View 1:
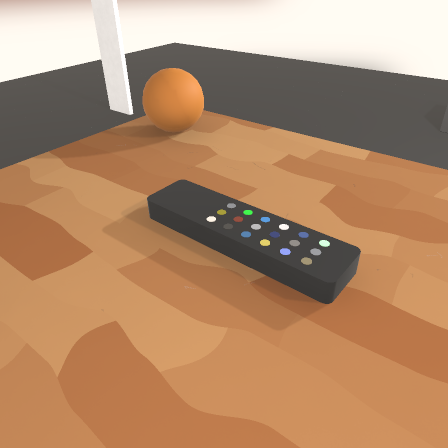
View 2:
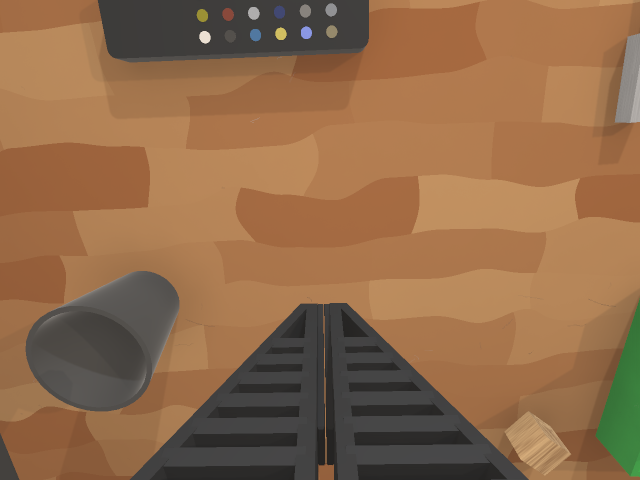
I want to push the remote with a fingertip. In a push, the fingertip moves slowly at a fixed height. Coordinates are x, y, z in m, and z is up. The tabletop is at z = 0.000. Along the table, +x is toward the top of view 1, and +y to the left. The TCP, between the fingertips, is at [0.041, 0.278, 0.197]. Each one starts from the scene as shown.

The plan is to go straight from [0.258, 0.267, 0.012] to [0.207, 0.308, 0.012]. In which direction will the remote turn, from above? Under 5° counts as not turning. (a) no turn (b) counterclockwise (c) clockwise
b

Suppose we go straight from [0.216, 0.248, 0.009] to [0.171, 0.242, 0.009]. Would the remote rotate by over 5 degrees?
No

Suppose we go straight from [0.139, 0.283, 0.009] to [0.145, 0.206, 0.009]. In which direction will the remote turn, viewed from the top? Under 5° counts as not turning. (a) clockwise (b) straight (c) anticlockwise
c

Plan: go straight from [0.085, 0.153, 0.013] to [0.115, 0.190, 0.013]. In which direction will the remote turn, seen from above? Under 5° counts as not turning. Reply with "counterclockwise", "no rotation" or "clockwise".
no rotation

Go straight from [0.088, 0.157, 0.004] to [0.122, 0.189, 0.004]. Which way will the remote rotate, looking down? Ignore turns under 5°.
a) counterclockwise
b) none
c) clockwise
b

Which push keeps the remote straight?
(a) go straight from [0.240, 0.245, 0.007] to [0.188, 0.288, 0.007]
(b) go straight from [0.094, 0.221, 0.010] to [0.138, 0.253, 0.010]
(b)

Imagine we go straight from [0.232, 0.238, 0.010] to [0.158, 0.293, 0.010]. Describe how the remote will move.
It slides, and turns counterclockwise by about 35° (seen from above).

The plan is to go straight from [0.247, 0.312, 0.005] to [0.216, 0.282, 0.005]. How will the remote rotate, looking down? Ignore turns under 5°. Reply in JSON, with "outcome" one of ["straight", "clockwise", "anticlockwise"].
{"outcome": "straight"}
